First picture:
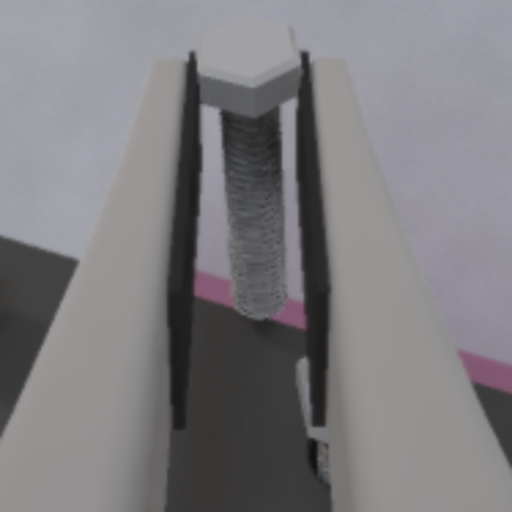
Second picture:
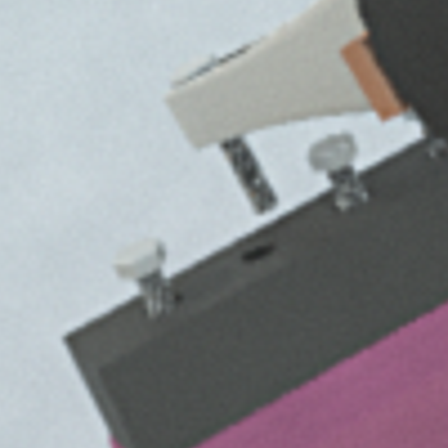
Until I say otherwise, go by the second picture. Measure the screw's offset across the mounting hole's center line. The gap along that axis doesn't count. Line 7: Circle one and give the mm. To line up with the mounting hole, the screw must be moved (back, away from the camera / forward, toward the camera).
Forward, toward the camera, 13.8 mm

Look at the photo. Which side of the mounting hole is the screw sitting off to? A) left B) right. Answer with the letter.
B

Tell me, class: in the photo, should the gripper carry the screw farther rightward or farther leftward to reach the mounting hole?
It should carry it farther leftward.

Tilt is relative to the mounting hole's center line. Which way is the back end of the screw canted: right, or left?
It's canted left.

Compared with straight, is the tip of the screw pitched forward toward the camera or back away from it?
The tip is pitched forward toward the camera.

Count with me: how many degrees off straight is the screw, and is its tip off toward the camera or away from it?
3 degrees, toward the camera.

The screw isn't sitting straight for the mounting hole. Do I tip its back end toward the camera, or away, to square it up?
Toward
